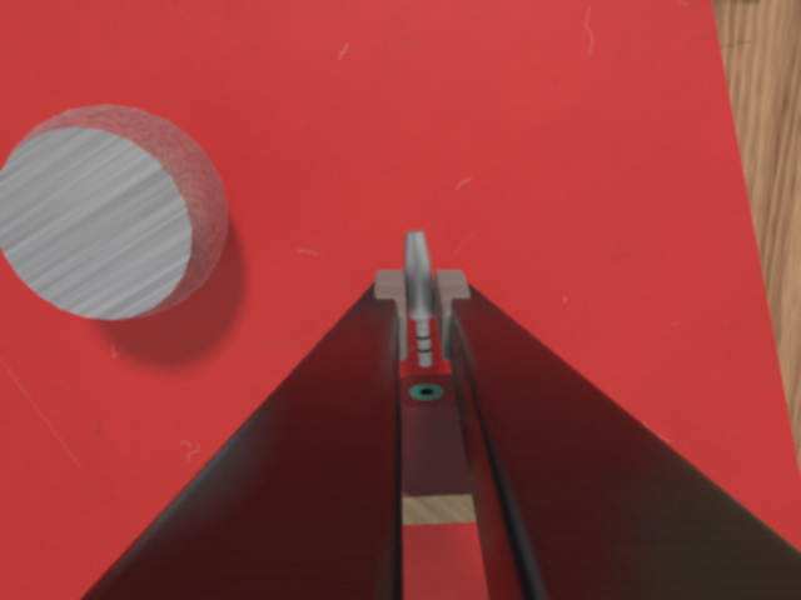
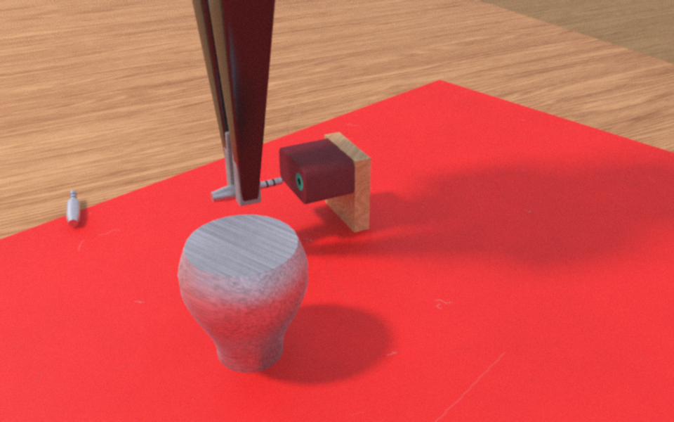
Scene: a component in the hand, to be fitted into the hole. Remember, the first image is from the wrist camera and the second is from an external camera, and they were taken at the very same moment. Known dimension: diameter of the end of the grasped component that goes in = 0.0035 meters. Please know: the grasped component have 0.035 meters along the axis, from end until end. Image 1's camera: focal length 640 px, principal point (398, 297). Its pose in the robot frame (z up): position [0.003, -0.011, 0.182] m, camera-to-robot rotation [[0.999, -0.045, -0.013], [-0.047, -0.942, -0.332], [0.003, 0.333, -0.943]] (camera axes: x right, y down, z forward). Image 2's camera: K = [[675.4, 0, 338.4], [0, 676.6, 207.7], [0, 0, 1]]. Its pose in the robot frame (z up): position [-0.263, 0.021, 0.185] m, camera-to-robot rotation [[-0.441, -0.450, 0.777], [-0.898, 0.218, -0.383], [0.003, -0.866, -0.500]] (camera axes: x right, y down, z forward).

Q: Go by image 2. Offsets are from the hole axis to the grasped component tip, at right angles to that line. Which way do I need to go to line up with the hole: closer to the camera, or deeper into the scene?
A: Deeper into the scene.

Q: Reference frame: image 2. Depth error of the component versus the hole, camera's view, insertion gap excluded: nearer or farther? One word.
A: nearer

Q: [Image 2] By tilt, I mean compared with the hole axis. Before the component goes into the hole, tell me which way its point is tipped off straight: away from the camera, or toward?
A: Away

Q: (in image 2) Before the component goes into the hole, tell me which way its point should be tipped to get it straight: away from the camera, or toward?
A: Toward
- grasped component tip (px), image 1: (425, 365)
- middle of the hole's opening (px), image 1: (426, 391)
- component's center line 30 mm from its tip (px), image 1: (416, 251)
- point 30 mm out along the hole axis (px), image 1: (422, 283)
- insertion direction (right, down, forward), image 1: [0.05, 0.94, 0.33]
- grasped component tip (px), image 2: (282, 180)
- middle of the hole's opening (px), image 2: (299, 181)
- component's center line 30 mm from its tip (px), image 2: (222, 194)
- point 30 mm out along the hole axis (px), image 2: (240, 194)
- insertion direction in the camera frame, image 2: [0.90, -0.22, 0.38]
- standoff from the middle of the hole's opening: 9 mm
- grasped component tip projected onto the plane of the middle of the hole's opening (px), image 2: (299, 176)
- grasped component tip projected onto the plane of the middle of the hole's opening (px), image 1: (427, 396)
